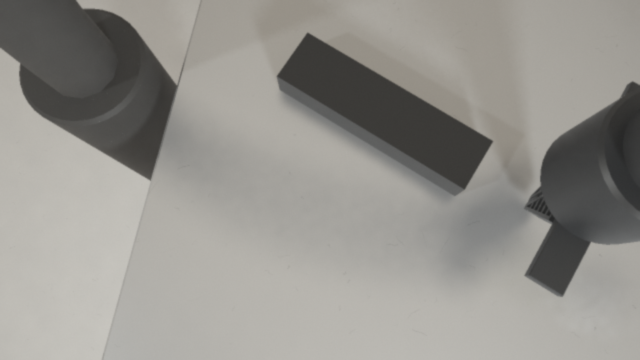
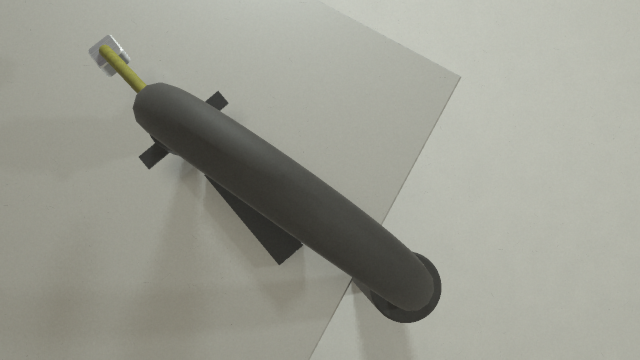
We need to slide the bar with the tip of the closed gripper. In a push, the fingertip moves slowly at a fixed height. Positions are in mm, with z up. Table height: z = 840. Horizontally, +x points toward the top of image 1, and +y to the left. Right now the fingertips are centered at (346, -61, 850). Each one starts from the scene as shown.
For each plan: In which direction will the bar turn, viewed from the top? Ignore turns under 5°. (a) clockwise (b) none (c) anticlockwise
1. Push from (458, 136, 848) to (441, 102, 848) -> b
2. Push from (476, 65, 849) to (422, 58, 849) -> c
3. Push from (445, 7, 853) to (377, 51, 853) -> a
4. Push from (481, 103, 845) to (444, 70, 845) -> b
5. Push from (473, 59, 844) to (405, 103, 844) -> c
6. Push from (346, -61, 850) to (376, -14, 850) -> b
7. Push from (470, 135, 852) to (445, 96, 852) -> b
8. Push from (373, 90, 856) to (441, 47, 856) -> a
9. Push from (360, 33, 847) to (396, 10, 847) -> c
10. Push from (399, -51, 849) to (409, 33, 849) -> a
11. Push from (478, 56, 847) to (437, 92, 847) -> c
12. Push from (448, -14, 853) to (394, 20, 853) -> a
